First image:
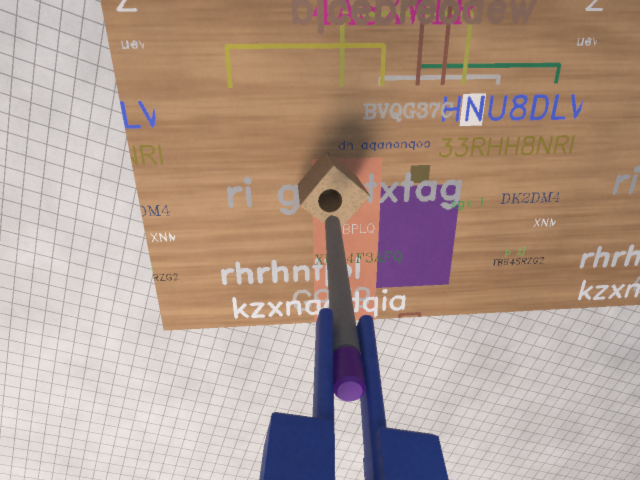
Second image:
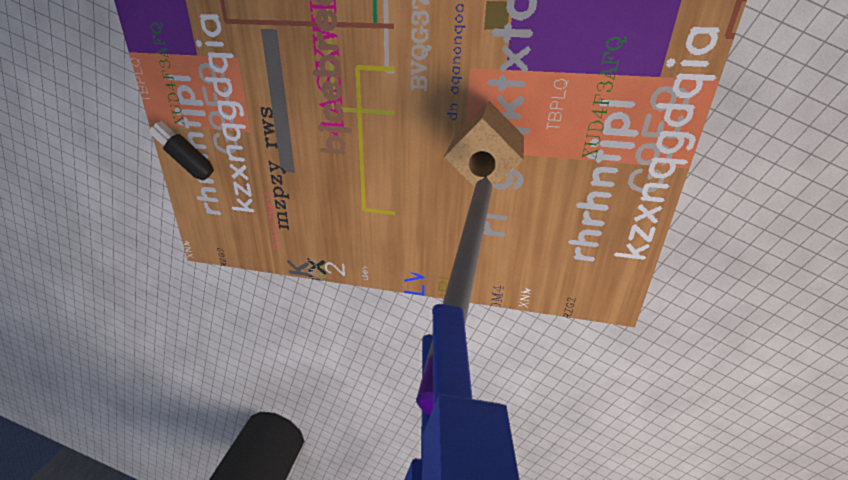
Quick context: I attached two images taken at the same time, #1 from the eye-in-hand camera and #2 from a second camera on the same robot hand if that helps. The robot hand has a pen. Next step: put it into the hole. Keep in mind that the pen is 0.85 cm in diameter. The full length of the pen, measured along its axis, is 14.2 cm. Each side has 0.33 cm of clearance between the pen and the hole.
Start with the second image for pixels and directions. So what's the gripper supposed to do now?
Swing the pen's back end 4 degrees toward the viewer, pivoting on its leading end. Move the pen 4 mm to the left. Then slide it straight in.
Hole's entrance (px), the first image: (330, 200)
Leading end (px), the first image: (331, 215)
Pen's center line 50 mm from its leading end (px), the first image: (335, 249)
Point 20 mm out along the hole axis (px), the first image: (333, 211)
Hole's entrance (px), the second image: (482, 164)
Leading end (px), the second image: (486, 176)
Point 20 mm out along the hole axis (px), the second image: (478, 176)
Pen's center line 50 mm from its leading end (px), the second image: (475, 224)
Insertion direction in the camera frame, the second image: [0.22, -0.46, 0.86]
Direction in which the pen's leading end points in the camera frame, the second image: [0.23, -0.53, 0.82]
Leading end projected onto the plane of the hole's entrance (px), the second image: (488, 166)
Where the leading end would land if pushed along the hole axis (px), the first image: (328, 206)
